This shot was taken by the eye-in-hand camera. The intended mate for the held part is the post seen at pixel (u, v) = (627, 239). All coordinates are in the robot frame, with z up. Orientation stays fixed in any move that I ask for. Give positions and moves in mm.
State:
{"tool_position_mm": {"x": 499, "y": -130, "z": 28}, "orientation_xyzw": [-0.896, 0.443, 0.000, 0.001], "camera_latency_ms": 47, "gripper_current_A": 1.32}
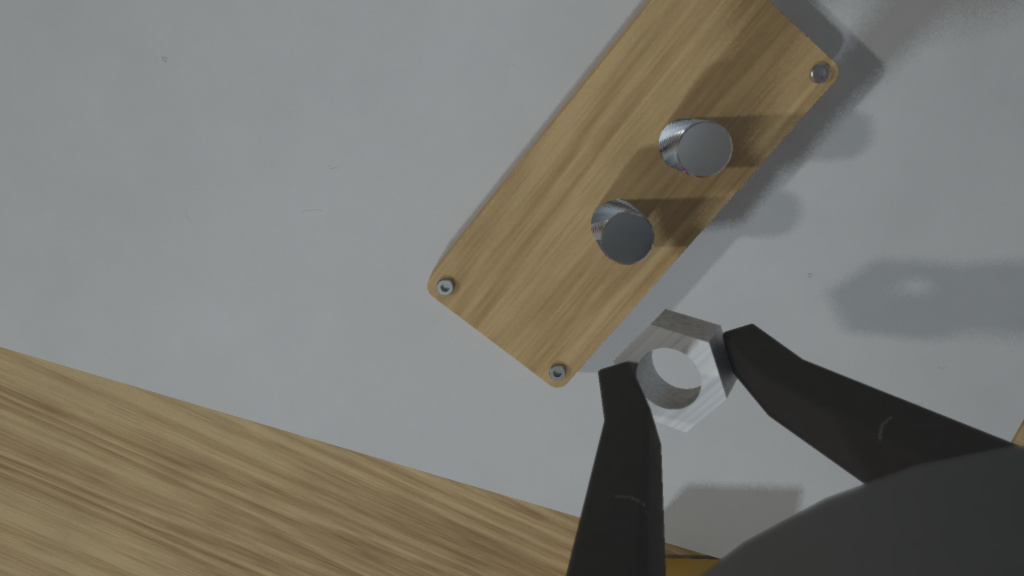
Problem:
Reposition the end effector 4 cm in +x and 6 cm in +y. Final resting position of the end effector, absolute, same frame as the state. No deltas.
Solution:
{"x": 539, "y": -70, "z": 28}
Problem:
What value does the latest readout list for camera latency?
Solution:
47 ms
